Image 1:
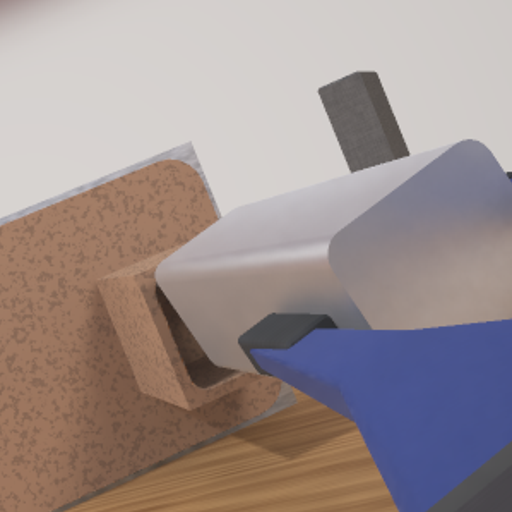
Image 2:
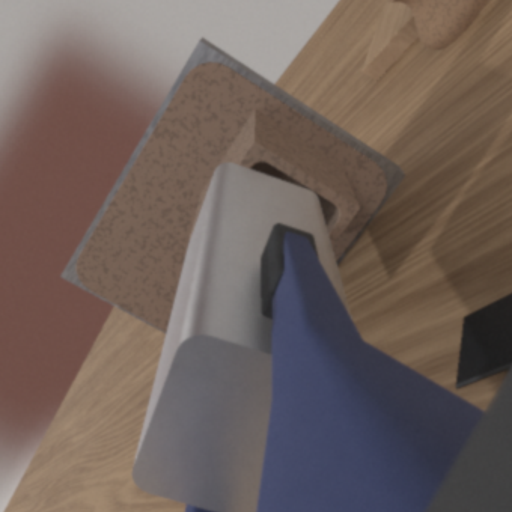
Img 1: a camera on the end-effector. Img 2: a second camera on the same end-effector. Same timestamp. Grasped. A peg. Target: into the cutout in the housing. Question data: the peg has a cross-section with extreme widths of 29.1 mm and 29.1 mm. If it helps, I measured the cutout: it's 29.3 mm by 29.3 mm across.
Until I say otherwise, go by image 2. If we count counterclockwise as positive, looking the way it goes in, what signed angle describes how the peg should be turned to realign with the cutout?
-13°

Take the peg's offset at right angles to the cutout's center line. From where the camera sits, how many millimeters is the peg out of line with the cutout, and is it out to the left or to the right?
5.7 mm, to the left

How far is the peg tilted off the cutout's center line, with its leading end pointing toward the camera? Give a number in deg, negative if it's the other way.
0

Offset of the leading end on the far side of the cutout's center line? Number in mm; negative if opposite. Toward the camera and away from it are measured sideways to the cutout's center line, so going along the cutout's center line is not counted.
-4.3

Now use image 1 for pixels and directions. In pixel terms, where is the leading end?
[232, 286]

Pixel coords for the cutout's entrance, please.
[227, 314]

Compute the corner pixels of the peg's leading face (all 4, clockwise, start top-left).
[148, 271], [246, 199], [315, 301], [219, 373]

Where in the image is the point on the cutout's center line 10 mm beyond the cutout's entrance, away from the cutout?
[242, 315]

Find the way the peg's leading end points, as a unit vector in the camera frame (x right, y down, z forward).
[-0.14, 0.04, 0.99]

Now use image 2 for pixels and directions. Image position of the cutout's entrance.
[273, 225]

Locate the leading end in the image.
[252, 225]

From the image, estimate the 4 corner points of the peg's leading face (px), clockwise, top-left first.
[219, 158], [323, 194], [283, 287], [184, 255]

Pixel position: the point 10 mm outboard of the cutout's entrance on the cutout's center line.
[274, 238]

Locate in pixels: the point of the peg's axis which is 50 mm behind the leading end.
[251, 317]

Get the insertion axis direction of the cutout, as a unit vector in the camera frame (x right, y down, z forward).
[0.00, -0.36, 0.93]

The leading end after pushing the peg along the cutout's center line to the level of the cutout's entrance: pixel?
[253, 211]

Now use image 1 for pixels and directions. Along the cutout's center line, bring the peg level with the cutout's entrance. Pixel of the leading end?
[217, 287]
